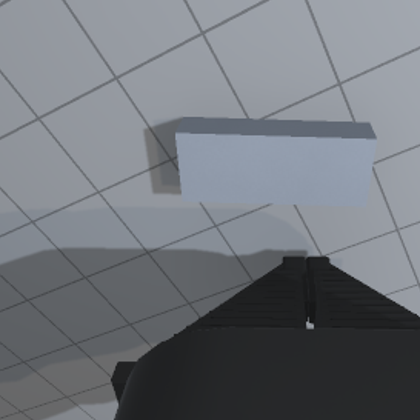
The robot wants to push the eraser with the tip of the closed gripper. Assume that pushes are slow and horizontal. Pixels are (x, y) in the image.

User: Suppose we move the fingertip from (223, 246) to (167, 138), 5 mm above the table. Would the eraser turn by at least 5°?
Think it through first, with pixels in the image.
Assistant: In the image, it goes mostly up.
The center of mass is at (275, 162).
The push's line passes left of the center of mass.
Pushing up, left of the center of mass, turns it clockwise.
Answer: Yes.
